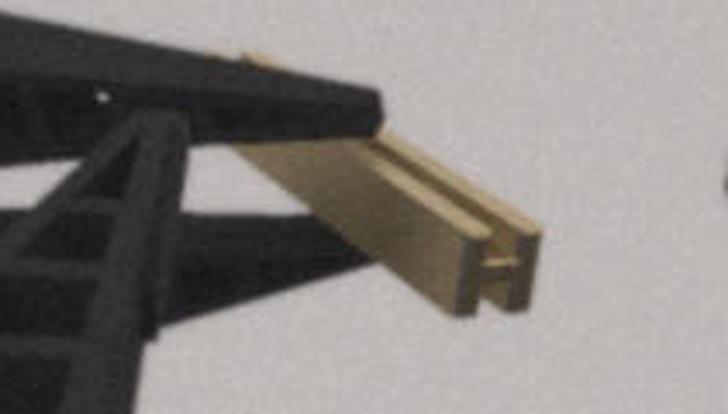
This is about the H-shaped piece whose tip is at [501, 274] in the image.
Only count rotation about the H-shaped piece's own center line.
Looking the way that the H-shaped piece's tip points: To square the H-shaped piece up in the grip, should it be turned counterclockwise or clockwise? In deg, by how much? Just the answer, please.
21.4 degrees clockwise

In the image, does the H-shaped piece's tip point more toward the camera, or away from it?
Toward

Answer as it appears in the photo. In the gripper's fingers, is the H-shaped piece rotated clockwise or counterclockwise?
Clockwise

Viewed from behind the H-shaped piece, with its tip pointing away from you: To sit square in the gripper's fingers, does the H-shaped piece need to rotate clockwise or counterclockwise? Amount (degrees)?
21.4 degrees clockwise

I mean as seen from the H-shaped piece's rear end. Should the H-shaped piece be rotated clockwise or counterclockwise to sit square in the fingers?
Clockwise
